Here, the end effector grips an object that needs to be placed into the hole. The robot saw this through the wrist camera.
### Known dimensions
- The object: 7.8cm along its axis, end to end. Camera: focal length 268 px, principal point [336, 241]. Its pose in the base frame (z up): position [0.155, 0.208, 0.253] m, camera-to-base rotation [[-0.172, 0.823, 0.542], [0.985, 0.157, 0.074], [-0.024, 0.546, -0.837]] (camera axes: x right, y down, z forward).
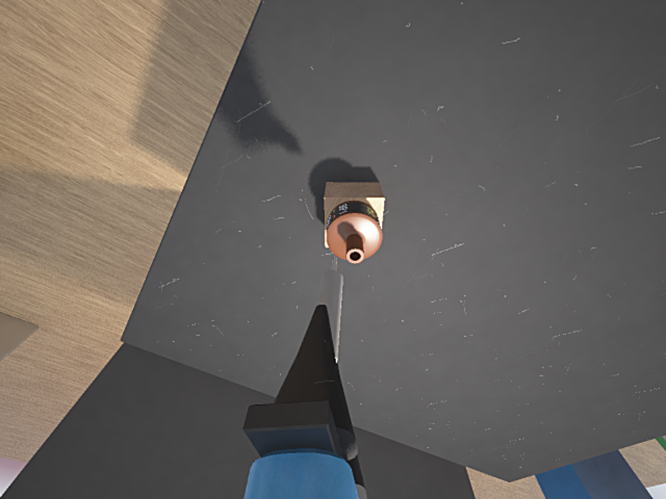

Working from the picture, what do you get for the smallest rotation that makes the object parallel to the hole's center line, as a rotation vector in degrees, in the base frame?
[-2, -3, 0]
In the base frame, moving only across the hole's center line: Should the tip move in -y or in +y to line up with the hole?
+y
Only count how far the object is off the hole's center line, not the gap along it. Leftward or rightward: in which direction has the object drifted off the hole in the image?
Leftward
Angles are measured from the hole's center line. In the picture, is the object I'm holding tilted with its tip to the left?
No
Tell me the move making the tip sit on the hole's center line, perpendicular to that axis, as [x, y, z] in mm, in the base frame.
[6.6, 16.3, 0.0]
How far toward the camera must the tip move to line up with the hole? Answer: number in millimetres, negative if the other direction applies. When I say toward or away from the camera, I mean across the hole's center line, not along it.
-9.7
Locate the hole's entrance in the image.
[355, 256]
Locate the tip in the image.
[335, 256]
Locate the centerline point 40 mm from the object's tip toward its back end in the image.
[330, 299]
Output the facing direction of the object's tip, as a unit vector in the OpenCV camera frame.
[0.07, -0.58, 0.81]
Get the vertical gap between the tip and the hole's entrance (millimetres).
13.8 mm
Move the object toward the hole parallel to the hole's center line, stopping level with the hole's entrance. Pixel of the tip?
[335, 245]
